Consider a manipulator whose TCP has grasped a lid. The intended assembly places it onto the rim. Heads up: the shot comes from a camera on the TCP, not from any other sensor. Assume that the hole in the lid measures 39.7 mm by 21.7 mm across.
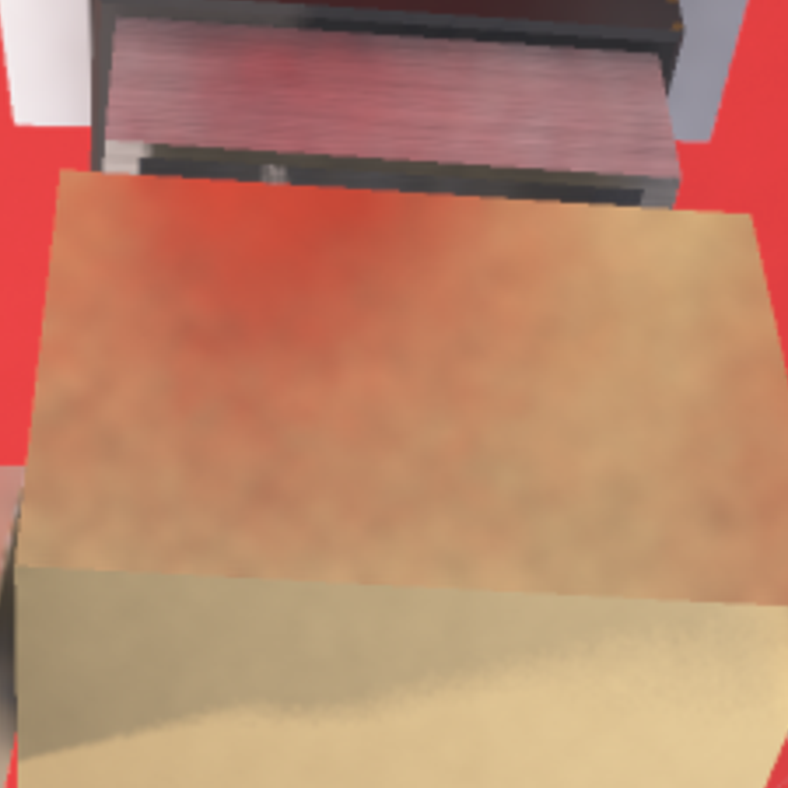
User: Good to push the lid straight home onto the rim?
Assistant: Yes. It's lined up and straight, so guide it straight on.
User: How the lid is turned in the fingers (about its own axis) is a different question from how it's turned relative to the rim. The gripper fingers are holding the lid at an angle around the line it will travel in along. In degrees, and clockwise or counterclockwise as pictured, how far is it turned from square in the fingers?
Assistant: 6 degrees, clockwise
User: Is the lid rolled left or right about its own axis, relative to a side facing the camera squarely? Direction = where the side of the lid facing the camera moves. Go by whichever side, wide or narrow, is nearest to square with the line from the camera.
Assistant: Right
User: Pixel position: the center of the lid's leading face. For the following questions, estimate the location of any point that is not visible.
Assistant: (385, 335)
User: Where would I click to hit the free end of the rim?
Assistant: (378, 271)
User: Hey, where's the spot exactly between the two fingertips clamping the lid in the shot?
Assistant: (391, 538)
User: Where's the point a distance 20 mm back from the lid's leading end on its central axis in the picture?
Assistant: (396, 566)
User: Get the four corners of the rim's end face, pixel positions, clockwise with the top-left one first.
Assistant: (104, 140), (681, 178), (622, 389), (99, 358)
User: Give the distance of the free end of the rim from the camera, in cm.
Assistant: 14.8 cm
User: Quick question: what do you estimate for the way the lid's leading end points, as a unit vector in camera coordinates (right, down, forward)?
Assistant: [0.00, -0.72, 0.69]
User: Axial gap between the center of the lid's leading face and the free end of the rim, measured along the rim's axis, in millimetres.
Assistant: 7 mm
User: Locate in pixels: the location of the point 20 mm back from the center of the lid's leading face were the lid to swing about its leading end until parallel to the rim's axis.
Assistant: (395, 568)
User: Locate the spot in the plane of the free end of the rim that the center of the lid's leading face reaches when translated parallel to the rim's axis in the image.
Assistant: (382, 265)
